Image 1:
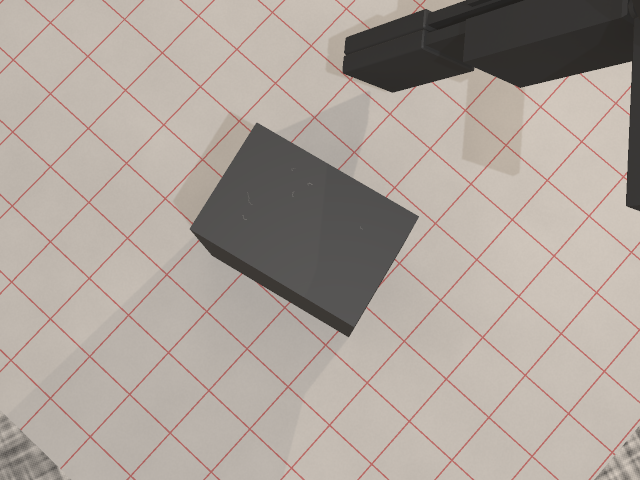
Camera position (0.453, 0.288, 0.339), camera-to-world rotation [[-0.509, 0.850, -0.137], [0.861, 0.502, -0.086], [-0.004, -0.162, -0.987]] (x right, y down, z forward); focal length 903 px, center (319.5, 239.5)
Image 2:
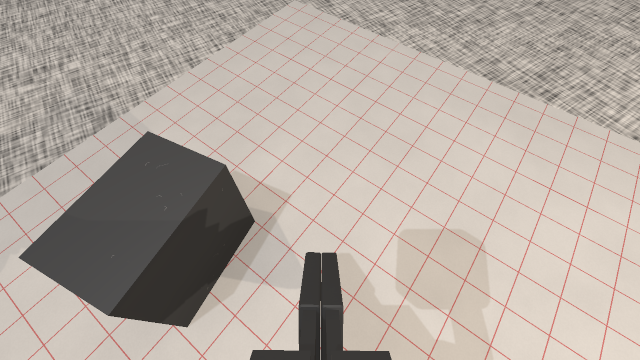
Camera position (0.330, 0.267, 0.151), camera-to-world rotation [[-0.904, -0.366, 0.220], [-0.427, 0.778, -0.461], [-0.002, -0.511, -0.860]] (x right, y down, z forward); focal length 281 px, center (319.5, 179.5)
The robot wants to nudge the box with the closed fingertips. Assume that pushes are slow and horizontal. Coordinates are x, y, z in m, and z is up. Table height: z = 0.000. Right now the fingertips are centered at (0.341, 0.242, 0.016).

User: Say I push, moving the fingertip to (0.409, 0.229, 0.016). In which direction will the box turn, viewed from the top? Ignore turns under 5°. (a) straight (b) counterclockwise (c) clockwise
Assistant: b
